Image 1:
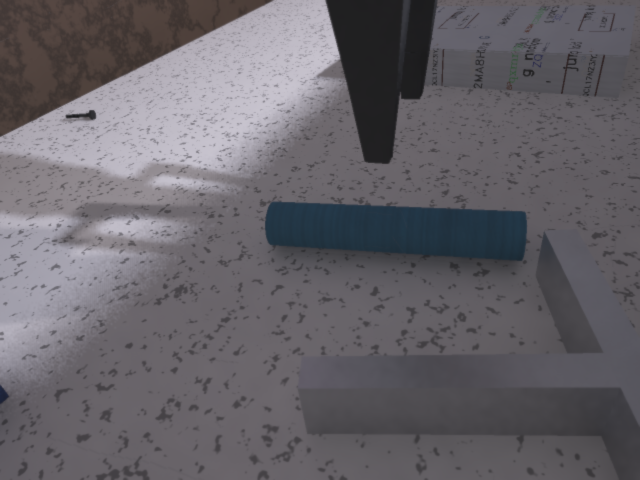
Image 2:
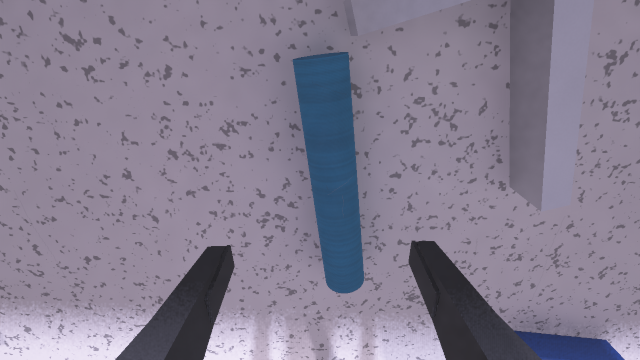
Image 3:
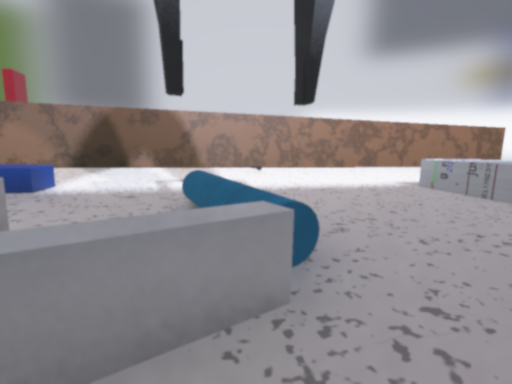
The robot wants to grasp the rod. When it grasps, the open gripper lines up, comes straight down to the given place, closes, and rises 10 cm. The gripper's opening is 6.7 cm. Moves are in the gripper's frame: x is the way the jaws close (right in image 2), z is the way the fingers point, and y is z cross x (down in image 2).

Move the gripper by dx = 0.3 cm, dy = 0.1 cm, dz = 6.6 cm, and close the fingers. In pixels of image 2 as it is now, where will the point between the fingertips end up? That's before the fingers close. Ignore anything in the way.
[325, 178]

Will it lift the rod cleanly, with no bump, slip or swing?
Yes

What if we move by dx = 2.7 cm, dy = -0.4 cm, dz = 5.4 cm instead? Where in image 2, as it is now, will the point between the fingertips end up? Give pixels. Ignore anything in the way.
[368, 179]

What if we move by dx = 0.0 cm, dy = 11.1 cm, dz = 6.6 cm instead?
[322, 309]
